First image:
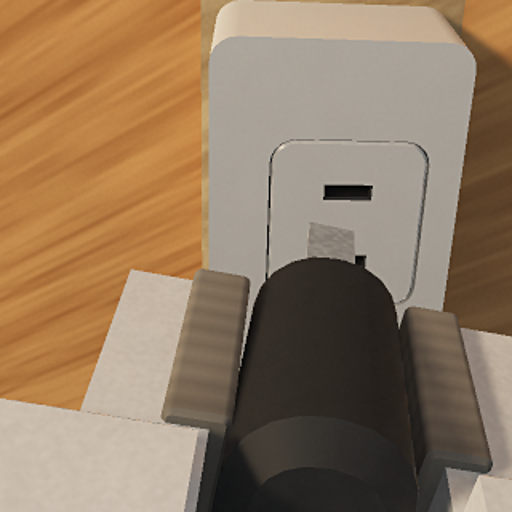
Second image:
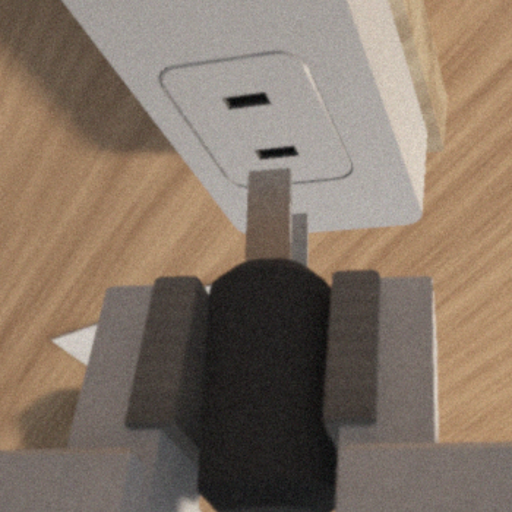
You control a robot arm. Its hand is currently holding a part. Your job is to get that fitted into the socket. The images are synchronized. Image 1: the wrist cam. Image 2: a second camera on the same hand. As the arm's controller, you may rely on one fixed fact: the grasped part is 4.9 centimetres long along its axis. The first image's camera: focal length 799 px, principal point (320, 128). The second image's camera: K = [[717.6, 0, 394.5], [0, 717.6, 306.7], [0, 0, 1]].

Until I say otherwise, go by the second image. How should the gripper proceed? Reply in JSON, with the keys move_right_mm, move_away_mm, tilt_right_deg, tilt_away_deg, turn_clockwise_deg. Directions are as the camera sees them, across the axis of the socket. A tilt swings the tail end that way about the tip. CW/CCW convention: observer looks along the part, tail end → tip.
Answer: {"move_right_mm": -4.7, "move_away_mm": 1.4, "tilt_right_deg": -7, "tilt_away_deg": -1, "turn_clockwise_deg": -9}
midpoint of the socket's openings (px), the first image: (345, 228)
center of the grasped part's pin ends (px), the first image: (321, 269)
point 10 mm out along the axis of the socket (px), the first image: (351, 263)
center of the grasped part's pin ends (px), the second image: (280, 194)
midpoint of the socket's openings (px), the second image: (262, 128)
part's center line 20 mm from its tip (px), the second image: (278, 310)
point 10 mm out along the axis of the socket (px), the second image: (252, 176)
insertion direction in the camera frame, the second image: [0.07, -0.88, 0.46]
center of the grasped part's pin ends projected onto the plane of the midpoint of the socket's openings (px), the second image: (291, 129)
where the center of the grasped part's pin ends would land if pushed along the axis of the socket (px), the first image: (315, 221)
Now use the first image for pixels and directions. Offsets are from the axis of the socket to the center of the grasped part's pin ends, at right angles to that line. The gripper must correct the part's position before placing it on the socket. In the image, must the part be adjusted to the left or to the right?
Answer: To the right
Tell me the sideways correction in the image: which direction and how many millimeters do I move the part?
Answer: Right, 4.5 mm
